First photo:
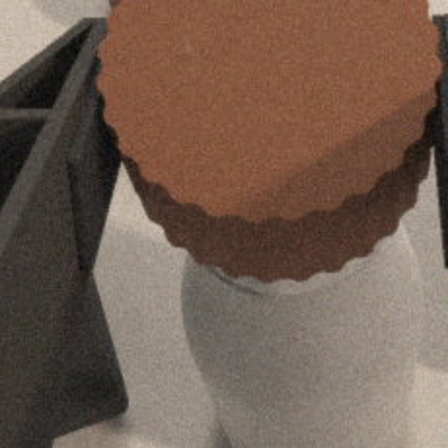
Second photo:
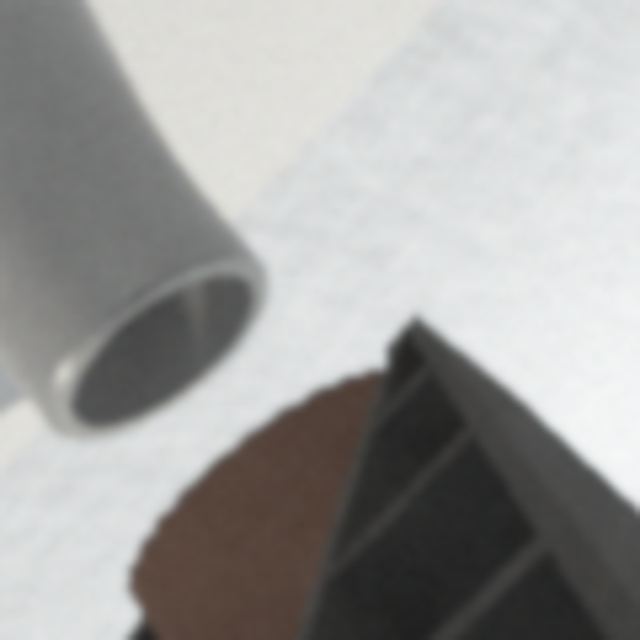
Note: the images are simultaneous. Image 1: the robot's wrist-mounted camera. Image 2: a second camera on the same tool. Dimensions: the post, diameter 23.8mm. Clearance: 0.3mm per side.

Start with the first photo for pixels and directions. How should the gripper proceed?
It's lined up and straight, so slide it straight on.
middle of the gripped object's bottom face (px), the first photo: (280, 133)
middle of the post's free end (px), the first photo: (287, 192)
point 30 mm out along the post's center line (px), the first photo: (271, 76)
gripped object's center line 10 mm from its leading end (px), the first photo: (274, 92)
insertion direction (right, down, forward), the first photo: [0.00, 0.47, 0.88]
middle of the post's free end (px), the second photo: (164, 353)
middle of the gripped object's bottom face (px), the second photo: (273, 488)
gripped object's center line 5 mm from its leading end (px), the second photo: (309, 532)
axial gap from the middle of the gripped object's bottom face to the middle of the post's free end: 16.0 mm
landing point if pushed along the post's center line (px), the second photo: (166, 354)
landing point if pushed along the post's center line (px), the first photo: (288, 189)

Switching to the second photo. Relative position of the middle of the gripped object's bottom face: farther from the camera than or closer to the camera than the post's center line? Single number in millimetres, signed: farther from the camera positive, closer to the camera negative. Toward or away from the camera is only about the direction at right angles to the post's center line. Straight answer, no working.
+0.3

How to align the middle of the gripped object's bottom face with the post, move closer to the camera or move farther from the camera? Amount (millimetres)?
0.3 mm closer
